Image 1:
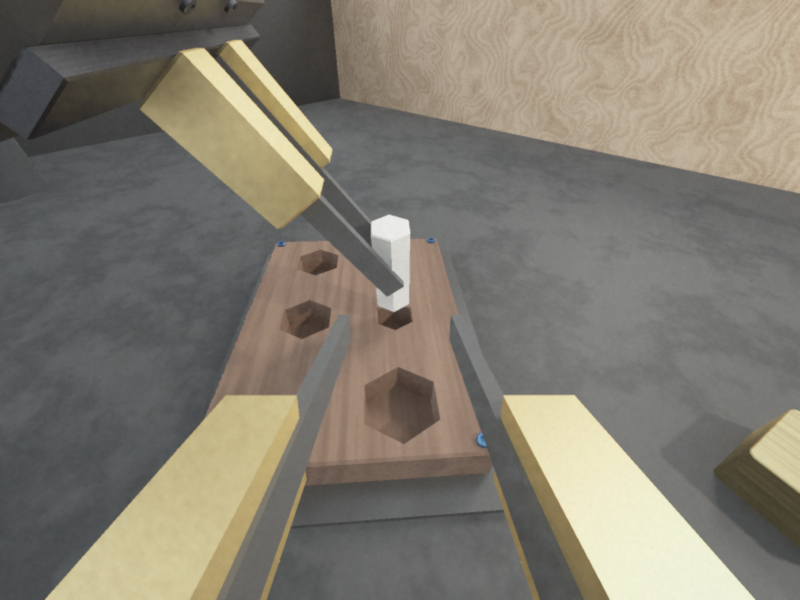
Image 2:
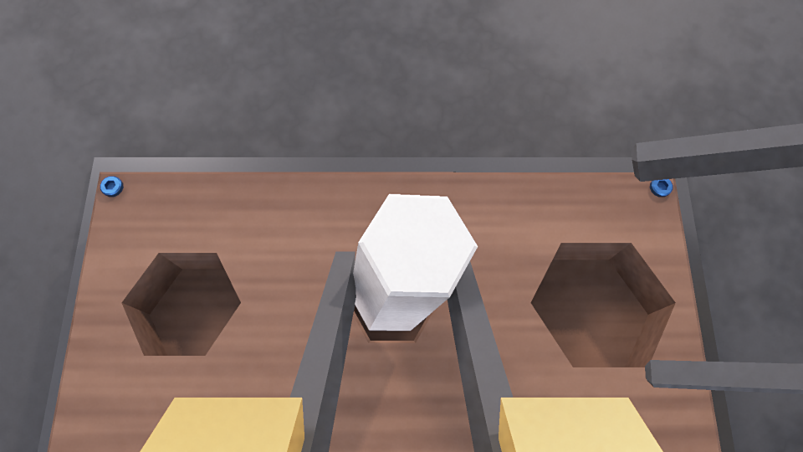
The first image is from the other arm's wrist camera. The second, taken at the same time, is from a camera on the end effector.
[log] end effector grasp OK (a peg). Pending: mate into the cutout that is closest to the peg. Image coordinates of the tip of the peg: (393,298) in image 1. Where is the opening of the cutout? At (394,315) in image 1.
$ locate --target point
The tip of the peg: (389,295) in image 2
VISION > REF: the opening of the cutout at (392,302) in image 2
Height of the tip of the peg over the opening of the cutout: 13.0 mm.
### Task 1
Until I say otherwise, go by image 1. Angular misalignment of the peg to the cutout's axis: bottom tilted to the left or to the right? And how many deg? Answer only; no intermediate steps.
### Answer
2° right

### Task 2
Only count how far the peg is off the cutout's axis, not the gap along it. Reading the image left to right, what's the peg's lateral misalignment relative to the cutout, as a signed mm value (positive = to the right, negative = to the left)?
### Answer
-1 mm

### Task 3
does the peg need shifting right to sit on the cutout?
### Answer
yes

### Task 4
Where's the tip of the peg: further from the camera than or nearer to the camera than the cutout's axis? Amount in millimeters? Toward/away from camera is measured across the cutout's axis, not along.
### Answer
0 mm

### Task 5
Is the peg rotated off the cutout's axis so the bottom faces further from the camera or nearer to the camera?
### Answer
Further

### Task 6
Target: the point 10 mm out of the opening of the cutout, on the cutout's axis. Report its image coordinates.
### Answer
(394,303)

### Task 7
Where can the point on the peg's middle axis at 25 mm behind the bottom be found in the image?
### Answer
(391,267)

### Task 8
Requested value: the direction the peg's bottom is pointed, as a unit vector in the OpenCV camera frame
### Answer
[0.01, 0.65, 0.76]

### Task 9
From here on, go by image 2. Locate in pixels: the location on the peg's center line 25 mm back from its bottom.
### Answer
(401,274)

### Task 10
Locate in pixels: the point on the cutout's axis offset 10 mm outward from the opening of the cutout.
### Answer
(391,295)

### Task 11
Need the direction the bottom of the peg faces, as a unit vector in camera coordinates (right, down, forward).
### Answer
[-0.12, 0.29, 0.95]

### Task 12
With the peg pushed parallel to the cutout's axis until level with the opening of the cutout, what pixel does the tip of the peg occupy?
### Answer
(390,305)

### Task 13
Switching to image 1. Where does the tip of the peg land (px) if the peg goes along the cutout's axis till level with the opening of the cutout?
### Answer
(393,314)
